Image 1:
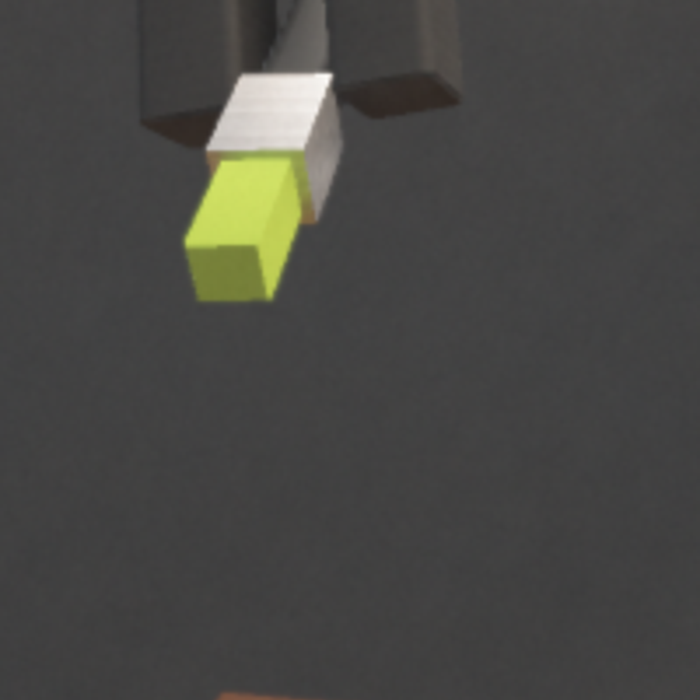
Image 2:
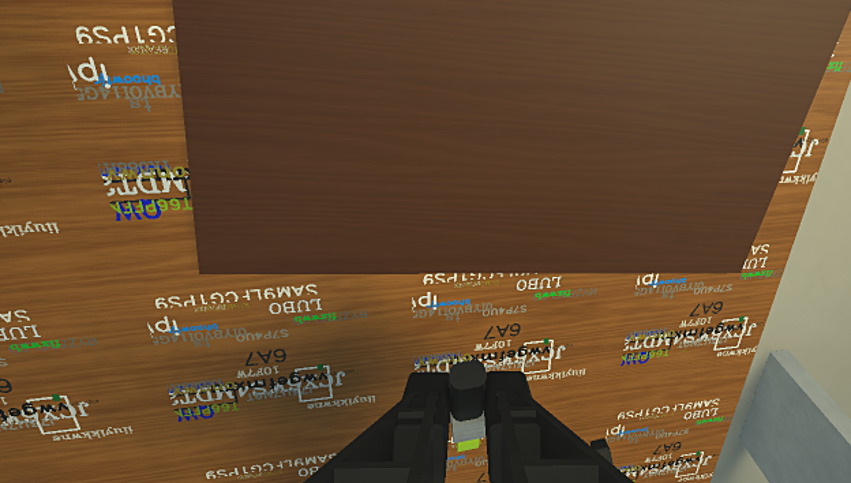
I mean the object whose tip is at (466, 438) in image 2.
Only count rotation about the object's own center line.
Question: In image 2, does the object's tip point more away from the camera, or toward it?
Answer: Away
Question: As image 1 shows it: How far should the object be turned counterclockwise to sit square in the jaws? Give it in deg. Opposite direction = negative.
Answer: 10
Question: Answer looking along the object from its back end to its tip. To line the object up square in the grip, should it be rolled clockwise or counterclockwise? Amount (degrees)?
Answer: Clockwise, 10°
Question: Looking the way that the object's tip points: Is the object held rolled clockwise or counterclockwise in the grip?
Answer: Counterclockwise
